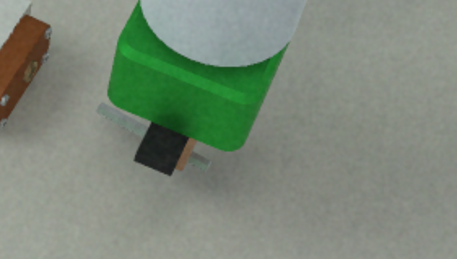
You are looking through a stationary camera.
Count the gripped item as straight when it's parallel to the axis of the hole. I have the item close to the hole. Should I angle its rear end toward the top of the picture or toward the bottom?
Top

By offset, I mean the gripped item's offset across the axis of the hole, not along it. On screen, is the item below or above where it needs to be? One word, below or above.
below

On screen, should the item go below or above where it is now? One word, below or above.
above

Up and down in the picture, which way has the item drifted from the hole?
Down
